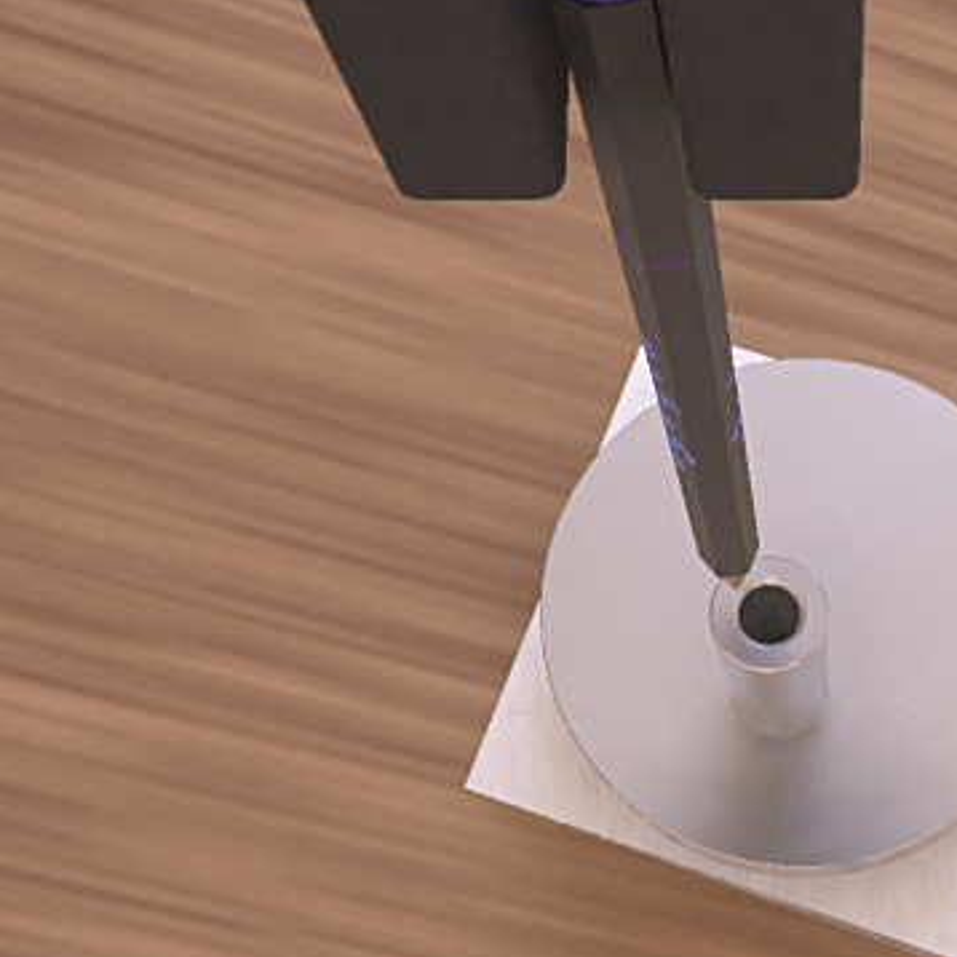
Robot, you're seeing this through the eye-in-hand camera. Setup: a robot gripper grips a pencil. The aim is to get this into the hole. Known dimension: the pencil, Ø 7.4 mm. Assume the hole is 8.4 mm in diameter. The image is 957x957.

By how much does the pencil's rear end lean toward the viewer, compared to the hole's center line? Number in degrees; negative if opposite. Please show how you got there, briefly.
Leading end at [736, 587]
50 mm back along its center line: [707, 444]
If it were straight, that would be at [707, 444]
The difference has a component of 0.0 px away from the viewer
At about 9.49 px/mm, that's 0.0 / 9.49 = 0.0 mm
Its rear end leans asin(0.0 / 50) = 0° that way
Answer: 0
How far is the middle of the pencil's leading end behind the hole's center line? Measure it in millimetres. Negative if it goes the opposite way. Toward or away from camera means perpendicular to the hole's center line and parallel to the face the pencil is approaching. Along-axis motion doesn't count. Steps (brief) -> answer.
Leading end at [736, 587], hole at [769, 612]
Gap along the axis ≈ 2.7 mm
Pushed straight in, it lands at [737, 592]
Its miss has a component of 25.0 px away from the viewer
Scale that way ≈ 7.35 px/mm
Offset = 25.0 / 7.35 = 3.4 mm
Answer: 3.4
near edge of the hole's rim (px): [774, 643]
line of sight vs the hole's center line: 16 deg
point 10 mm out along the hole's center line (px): [765, 591]
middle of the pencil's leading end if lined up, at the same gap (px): [768, 607]
